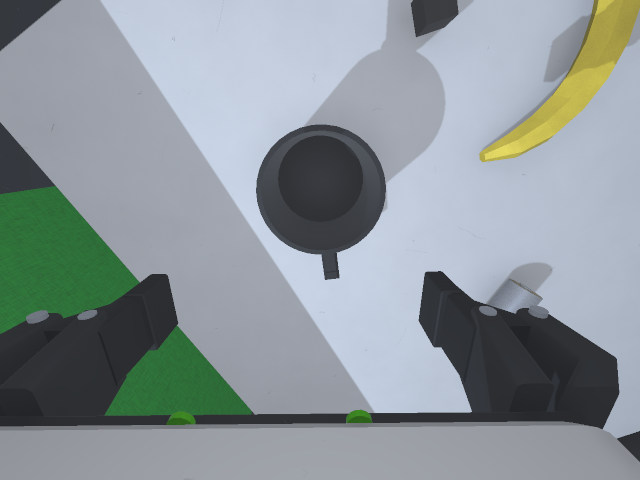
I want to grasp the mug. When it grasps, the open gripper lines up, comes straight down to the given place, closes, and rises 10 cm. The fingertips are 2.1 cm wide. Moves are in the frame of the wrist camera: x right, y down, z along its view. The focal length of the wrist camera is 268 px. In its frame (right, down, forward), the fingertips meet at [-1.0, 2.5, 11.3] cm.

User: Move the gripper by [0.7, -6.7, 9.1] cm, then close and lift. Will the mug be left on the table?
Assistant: No

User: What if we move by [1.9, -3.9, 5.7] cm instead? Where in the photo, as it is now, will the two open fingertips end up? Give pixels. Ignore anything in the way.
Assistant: [253, 218] and [417, 216]

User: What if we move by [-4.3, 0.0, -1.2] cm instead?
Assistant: [40, 307] and [317, 304]

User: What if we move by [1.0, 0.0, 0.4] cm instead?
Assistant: [202, 297] and [440, 295]

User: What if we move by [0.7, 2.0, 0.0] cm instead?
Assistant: [190, 348] and [438, 345]

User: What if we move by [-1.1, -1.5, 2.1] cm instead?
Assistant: [175, 261] and [384, 259]

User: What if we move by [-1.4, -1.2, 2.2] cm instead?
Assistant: [168, 266] and [375, 264]

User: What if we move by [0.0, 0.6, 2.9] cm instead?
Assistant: [204, 299] and [400, 297]

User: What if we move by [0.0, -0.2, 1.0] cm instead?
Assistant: [186, 291] and [412, 288]
